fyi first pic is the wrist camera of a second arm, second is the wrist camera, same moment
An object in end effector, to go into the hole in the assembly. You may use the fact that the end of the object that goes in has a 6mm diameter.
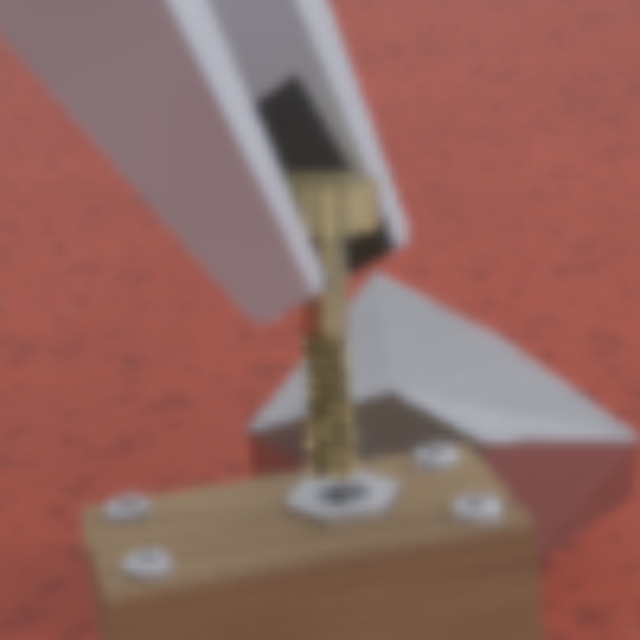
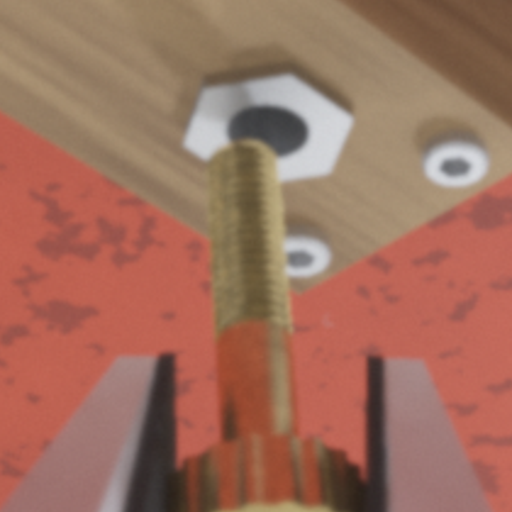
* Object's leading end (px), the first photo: (331, 474)
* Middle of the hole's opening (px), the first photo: (342, 493)
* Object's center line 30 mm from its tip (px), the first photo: (320, 228)
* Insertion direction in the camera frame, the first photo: [0.11, 0.93, 0.36]
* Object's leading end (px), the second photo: (242, 162)
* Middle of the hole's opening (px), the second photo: (268, 132)
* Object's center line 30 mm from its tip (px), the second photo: (262, 486)
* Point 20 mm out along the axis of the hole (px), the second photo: (257, 332)
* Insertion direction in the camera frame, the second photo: [0.00, -0.70, 0.71]
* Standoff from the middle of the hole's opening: 3.2 mm
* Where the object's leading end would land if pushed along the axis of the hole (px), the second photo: (244, 132)
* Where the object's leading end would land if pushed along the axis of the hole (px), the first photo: (334, 499)
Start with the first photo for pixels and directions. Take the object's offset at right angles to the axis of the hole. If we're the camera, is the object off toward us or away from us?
toward us
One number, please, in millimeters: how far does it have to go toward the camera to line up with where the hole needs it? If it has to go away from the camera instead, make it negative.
-1.7 mm
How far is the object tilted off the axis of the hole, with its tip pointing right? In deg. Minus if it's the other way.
-3
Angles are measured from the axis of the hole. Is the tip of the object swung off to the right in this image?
No.
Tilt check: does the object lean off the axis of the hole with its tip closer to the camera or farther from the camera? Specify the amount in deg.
Closer, 5°
